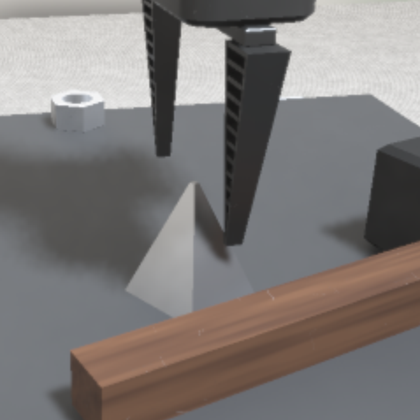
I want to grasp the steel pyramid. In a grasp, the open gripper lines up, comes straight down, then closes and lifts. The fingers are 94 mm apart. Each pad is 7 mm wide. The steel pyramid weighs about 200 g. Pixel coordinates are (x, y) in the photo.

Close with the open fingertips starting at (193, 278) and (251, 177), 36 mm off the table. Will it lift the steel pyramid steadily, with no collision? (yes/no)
no
